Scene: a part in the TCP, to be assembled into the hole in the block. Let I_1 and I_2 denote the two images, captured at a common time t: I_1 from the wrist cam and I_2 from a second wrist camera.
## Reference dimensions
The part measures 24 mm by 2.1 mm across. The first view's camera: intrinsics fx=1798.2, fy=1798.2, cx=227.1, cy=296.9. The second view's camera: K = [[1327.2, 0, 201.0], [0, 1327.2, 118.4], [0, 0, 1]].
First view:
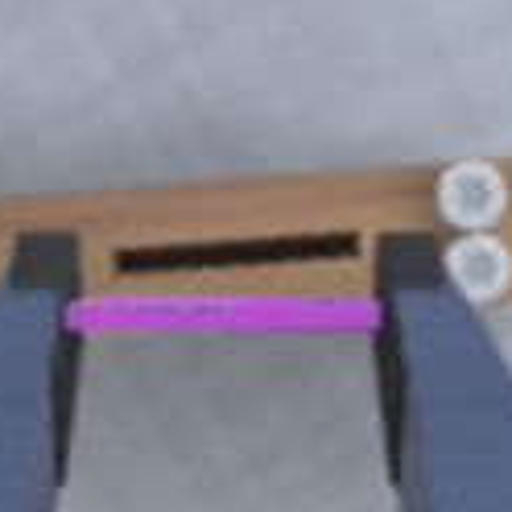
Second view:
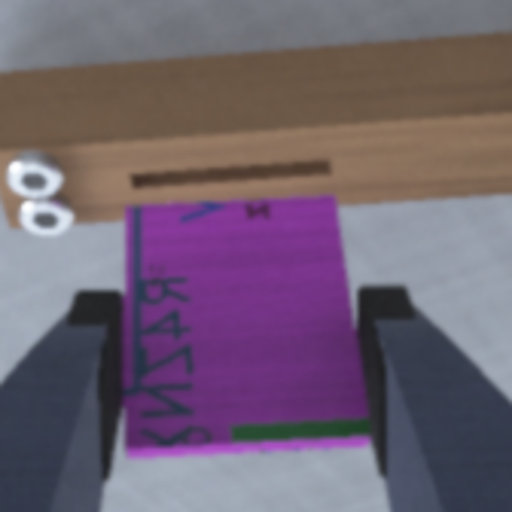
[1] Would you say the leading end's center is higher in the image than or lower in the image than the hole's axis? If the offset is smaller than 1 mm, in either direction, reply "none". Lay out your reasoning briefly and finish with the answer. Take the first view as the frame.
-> Leading end at [237, 307], hole at [236, 253]
Gap along the axis ≈ 9.8 mm
Pushed straight in, it lands at [236, 308]
Its miss has a component of 55.7 px down in the image
Scale that way ≈ 10.05 px/mm
Offset = 55.7 / 10.05 = 5.5 mm
Answer: lower
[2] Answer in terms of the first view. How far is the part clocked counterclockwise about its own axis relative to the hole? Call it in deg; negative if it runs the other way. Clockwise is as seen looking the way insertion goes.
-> -4
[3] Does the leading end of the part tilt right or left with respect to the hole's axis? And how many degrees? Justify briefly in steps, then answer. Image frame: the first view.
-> Leading end at [237, 307]
30 mm back along its center line: [223, 316]
If it were straight, that would be at [239, 304]
The difference has a component of 16.1 px left
At about 12.94 px/mm, that's 16.1 / 12.94 = 1.2 mm
Its back end leans asin(1.2 / 30) = 2° that way, so its leading end points right
Answer: 2° right
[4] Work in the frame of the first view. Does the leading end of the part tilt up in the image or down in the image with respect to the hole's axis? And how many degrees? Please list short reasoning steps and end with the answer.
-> Leading end at [237, 307]
30 mm back along its center line: [223, 316]
If it were straight, that would be at [239, 304]
The difference has a component of 12.6 px down in the image
At about 12.94 px/mm, that's 12.6 / 12.94 = 1.0 mm
Its back end leans asin(1.0 / 30) = 2° that way, so its leading end points up in the image
Answer: 2° up
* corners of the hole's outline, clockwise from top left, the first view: [111, 248], [358, 229], [360, 257], [113, 276]
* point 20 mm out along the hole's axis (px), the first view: [237, 244]
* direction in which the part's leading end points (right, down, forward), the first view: [0.04, -0.02, 1.00]
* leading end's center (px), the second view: [230, 205]
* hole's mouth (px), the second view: [230, 174]
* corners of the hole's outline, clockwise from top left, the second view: [129, 174], [330, 159], [331, 174], [132, 188]
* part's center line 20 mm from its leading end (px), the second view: [240, 347]
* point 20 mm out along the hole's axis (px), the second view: [232, 306]
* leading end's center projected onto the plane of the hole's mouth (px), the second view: [229, 143]
